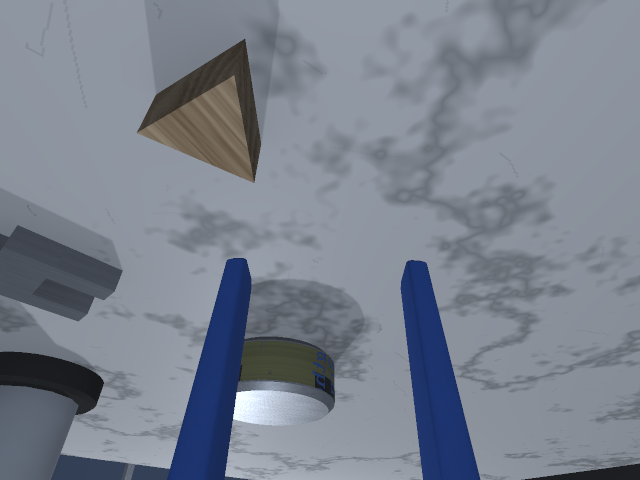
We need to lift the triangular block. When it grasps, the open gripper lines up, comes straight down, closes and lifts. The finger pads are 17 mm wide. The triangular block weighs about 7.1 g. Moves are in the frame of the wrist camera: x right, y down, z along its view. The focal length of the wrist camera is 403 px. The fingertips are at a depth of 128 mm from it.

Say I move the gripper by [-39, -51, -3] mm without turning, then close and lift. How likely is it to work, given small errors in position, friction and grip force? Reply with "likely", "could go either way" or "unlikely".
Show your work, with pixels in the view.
Open fingertips: [123, 108] and [280, 110]
Their height above the table: 7 mm
Way in: clear.
The fingers overlap it by 13 mm from their tips.
Width at the pads: 31 mm
Once gripped, the pads press on it head-on.
Weight: about 7.1 g
Center of mass: [215, 114], 4 mm horizontally from the middle of where it's gripped
The pads can hold that.
Answer: likely

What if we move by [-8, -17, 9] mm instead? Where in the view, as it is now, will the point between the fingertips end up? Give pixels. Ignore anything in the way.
[302, 218]

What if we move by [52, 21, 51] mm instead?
[441, 310]
